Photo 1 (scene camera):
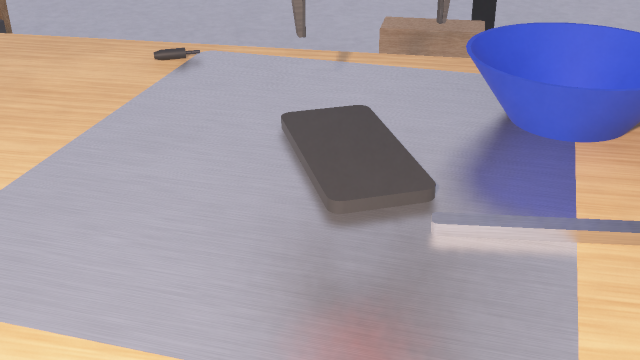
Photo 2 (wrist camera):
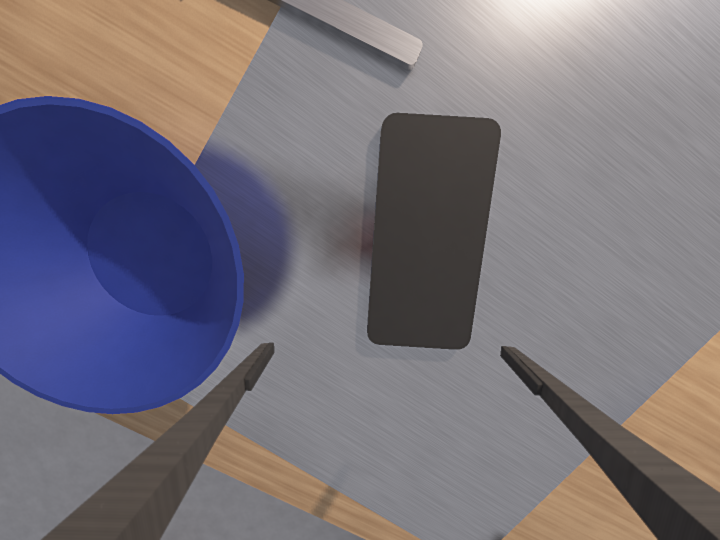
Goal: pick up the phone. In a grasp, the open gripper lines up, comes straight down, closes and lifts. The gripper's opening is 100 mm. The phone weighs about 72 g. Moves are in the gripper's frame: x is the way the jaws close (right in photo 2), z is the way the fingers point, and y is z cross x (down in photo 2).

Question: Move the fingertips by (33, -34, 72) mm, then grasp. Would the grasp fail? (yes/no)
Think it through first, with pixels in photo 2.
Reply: Open fingertips: (353, 248) and (509, 249)
Their height above the table: 6 mm
Way in: clear.
The fingers overlap it by 3 mm from their tips.
Width at the pads: 70 mm
Once gripped, the pads press on it head-on.
Weight: about 72 g
Center of mass: (427, 239), 7 mm horizontally from the middle of where it's gripped
The pads can hold that.
Answer: no
